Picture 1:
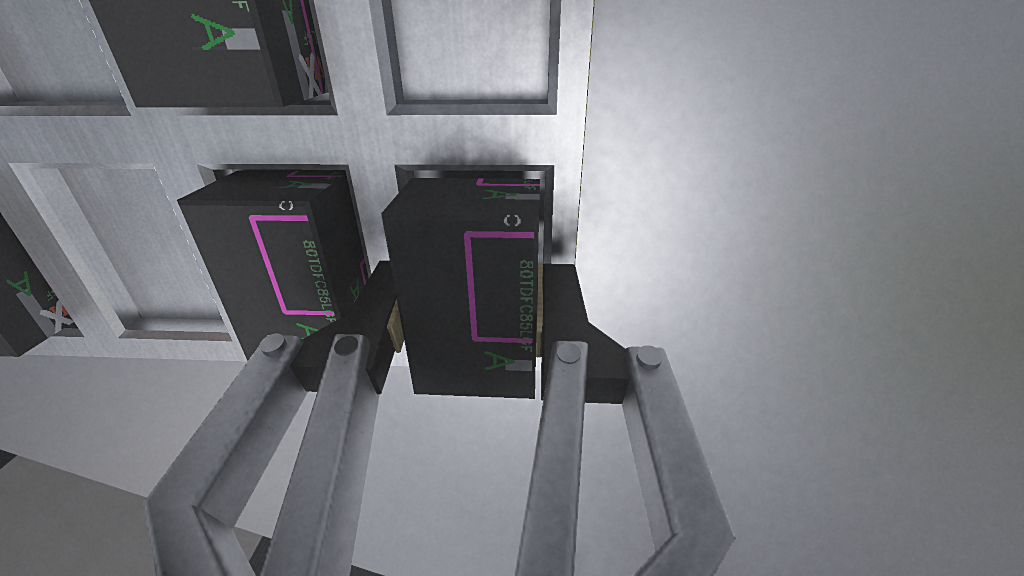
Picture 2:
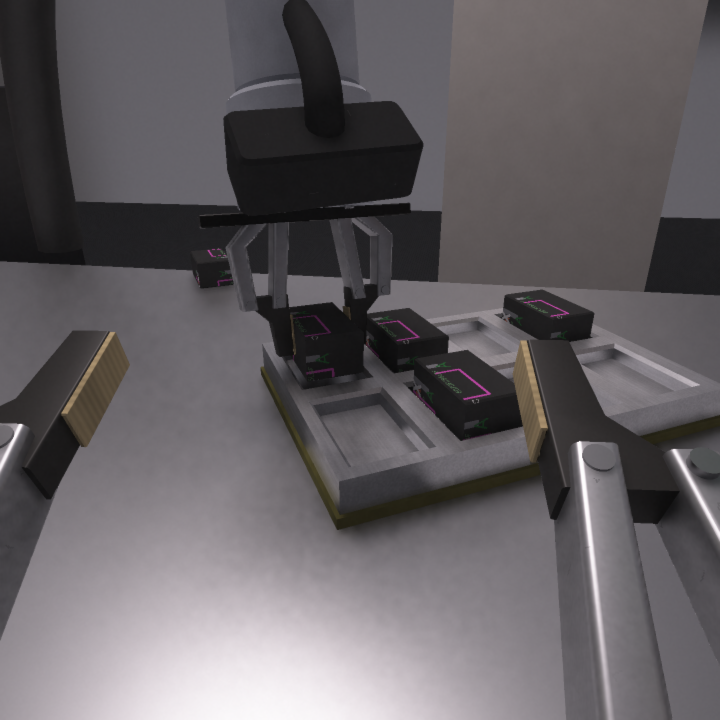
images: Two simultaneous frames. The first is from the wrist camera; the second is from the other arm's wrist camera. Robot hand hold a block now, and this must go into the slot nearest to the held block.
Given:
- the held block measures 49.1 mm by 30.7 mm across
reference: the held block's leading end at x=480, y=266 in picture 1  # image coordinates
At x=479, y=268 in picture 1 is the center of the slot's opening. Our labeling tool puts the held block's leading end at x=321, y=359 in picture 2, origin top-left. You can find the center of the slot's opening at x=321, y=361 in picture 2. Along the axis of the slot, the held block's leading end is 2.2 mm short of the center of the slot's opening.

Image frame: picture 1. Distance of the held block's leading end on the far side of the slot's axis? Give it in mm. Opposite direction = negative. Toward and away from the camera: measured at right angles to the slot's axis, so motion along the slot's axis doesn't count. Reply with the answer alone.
-1.9

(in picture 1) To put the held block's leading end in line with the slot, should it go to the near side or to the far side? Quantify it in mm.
Far side, 1.9 mm

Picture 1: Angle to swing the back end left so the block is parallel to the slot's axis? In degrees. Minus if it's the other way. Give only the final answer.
0

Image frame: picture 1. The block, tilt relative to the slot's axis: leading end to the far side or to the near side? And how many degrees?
0°

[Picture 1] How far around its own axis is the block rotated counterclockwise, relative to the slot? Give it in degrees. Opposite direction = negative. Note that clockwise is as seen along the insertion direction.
0

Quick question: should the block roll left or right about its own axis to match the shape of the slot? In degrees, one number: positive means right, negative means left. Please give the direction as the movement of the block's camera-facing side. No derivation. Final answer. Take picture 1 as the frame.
0
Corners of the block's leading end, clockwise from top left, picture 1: x=416, y=180, x=536, y=181, x=533, y=337, x=436, y=334
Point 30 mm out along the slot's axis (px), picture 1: x=462, y=337
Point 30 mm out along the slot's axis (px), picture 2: x=319, y=310
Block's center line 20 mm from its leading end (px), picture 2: x=320, y=325
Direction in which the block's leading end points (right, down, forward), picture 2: [0.00, 0.91, 0.41]
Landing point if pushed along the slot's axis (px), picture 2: x=321, y=362
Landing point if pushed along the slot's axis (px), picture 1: x=481, y=262

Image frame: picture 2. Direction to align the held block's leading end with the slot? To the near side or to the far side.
Far side
